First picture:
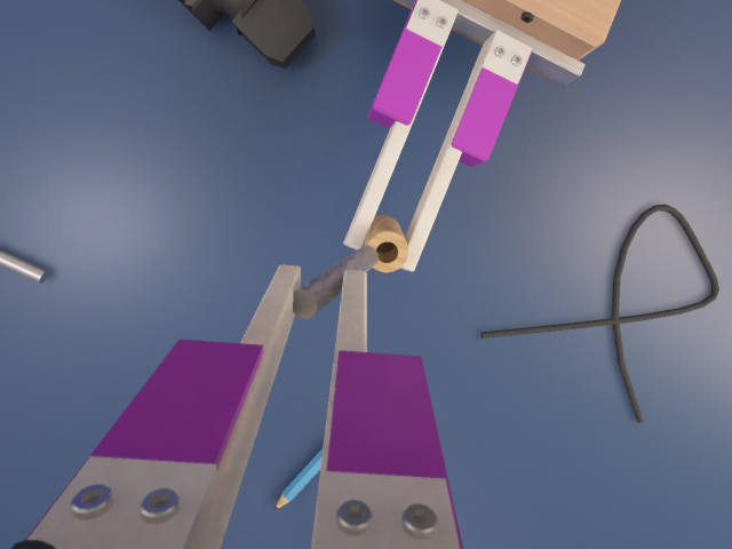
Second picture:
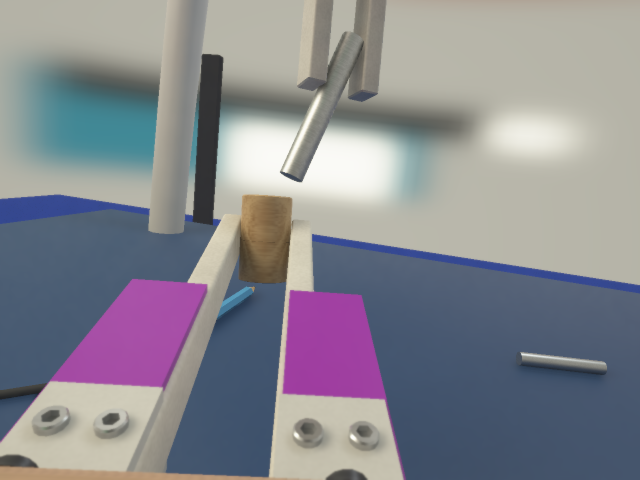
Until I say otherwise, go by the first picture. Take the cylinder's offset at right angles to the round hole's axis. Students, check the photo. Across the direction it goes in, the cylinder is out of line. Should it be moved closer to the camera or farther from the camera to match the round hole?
Farther
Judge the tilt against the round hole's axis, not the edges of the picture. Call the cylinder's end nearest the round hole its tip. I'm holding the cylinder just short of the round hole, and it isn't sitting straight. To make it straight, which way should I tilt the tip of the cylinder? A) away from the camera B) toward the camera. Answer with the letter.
B
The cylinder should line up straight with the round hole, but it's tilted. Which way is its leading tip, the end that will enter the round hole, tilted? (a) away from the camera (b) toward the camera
a
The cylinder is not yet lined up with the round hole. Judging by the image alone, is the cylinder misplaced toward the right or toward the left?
Toward the left
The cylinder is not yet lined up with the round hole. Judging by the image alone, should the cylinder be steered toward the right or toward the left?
Toward the right
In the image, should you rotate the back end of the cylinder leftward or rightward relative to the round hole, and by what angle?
Rightward, 20.6°
